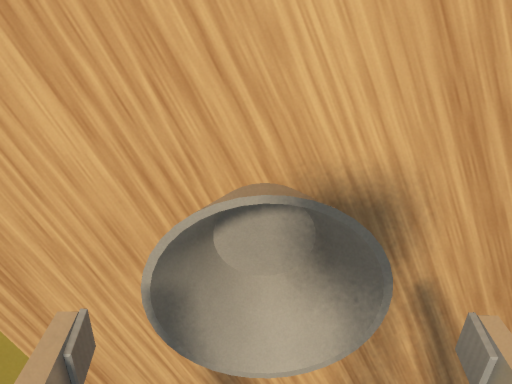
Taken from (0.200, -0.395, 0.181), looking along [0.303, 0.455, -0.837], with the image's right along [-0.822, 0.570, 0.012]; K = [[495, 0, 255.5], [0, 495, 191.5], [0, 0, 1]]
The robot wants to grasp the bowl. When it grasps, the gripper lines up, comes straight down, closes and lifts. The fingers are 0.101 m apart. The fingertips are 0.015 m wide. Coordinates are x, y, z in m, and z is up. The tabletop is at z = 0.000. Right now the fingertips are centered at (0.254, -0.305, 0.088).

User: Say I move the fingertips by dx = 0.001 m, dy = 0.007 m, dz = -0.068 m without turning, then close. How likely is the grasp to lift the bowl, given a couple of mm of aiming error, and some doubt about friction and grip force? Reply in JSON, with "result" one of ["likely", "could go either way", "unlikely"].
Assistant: {"result": "likely"}

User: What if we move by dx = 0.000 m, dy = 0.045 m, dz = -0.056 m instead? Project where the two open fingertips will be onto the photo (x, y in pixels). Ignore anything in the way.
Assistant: (208, 283) and (454, 286)
